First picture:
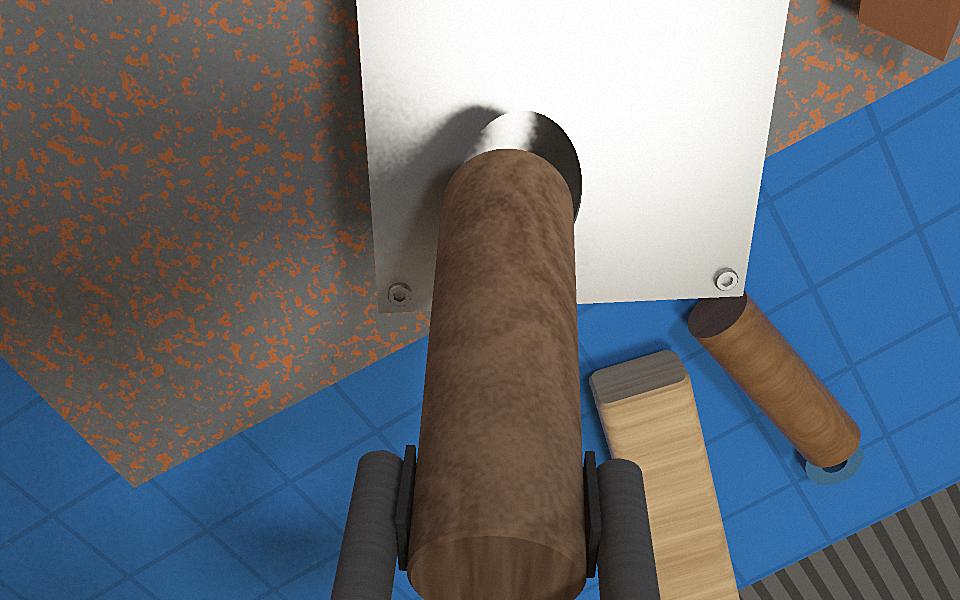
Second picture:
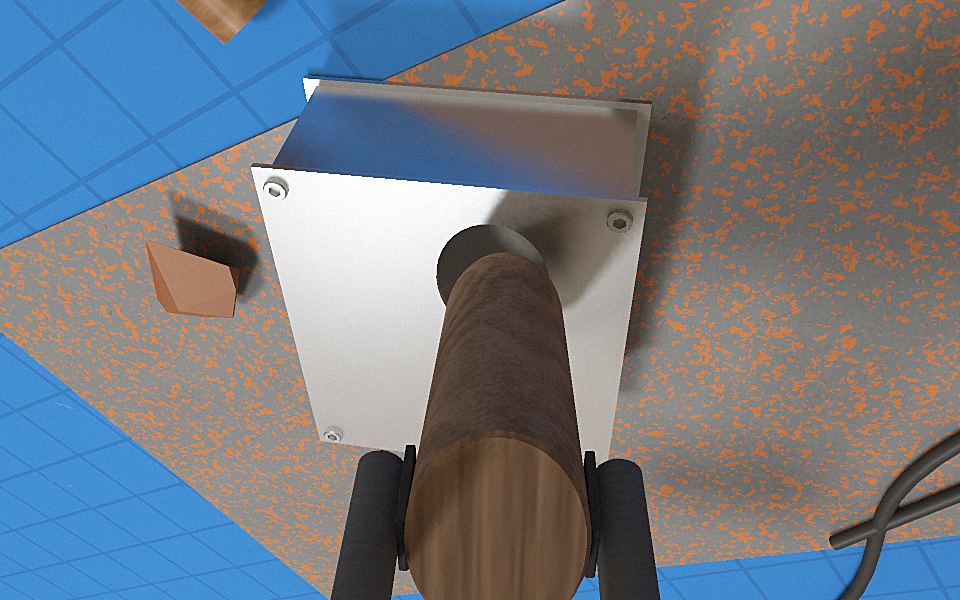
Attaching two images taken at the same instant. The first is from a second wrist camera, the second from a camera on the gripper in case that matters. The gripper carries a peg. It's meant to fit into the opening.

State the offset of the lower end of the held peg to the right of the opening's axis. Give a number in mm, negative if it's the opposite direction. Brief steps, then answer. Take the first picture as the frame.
Tip at (507, 213), opening at (520, 193)
Gap along the axis ≈ 13.9 mm
Pushed straight in, it lands at (500, 190)
Its miss has a component of 18.9 px to the left
Scale that way ≈ 4.26 px/mm
Offset = 18.9 / 4.26 = 4.4 mm
So: -4.4
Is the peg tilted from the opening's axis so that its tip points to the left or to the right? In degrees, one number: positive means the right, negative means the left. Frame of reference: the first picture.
14
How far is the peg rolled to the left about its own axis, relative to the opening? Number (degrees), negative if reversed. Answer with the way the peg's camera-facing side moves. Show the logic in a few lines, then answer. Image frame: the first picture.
Across its tip, its midline runs from (445, 211) to (568, 215)
Matched to the opening, that would run from (445, 211) to (568, 215)
So it's rolled about 0°
So: 0
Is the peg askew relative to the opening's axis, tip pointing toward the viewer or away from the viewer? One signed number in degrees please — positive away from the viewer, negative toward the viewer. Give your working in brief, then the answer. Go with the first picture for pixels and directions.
Tip at (507, 213)
50 mm back along its center line: (501, 409)
If it were straight, that would be at (540, 327)
The difference has a component of 80.2 px away from the viewer
At about 4.71 px/mm, that's 80.2 / 4.71 = 17.0 mm
Its rear end leans asin(17.0 / 50) = 20° that way, so its tip points toward the viewer
So: -20
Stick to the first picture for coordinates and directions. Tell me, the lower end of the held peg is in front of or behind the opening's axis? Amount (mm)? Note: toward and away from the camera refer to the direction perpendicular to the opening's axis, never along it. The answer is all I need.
2.2 mm in front
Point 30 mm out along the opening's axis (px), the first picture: (539, 246)
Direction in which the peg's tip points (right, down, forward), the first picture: [0.04, -0.78, 0.62]
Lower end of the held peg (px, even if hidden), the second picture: (503, 327)
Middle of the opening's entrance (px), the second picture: (492, 284)
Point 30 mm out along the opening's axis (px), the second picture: (472, 373)
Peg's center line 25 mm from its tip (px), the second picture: (502, 374)
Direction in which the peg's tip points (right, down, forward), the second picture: [0.04, -0.37, 0.93]
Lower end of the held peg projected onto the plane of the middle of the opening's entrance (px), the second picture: (511, 288)
